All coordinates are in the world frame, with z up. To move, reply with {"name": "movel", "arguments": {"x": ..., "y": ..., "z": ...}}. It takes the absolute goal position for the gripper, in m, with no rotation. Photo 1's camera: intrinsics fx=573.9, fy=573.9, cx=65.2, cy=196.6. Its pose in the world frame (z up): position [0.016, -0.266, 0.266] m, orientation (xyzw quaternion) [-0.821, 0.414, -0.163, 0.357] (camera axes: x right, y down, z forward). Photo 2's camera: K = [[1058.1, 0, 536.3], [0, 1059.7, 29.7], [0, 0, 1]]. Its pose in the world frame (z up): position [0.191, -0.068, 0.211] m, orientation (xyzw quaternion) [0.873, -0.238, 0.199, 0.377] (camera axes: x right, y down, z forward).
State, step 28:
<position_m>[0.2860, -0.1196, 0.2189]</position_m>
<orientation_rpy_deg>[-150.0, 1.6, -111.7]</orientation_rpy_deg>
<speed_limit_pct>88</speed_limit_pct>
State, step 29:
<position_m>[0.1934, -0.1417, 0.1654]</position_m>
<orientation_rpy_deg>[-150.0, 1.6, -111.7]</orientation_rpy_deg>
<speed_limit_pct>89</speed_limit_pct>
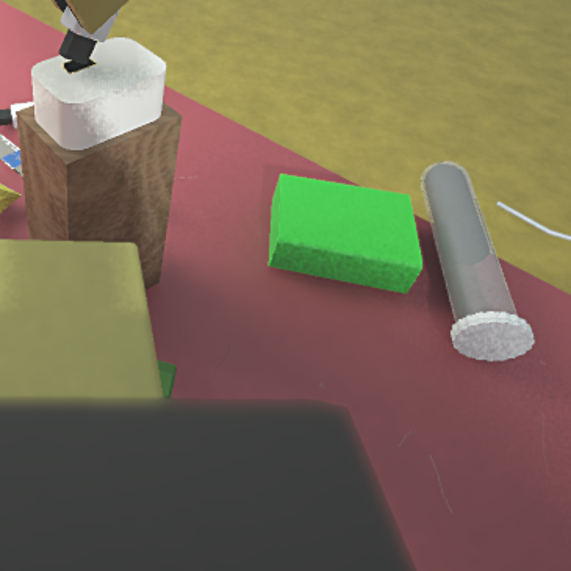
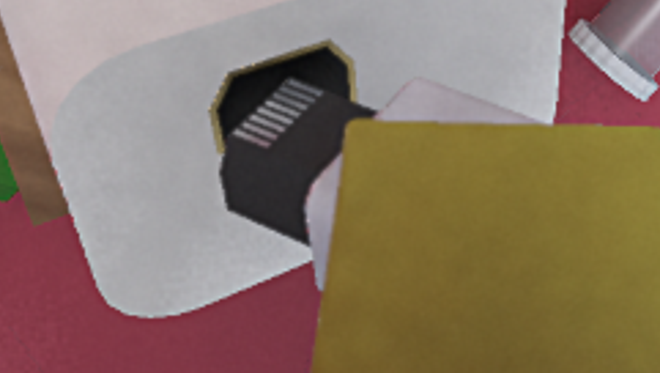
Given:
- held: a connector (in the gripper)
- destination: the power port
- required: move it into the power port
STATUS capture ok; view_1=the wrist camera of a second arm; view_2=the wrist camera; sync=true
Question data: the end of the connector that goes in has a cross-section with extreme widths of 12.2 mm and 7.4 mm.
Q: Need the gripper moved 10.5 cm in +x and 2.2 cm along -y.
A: {"name": "movel", "arguments": {"x": 0.2984, "y": -0.1637, "z": 0.1654}}

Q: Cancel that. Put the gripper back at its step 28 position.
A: {"name": "movel", "arguments": {"x": 0.2860, "y": -0.1196, "z": 0.2189}}

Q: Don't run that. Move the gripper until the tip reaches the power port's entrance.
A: {"name": "movel", "arguments": {"x": 0.1968, "y": -0.1430, "z": 0.1613}}
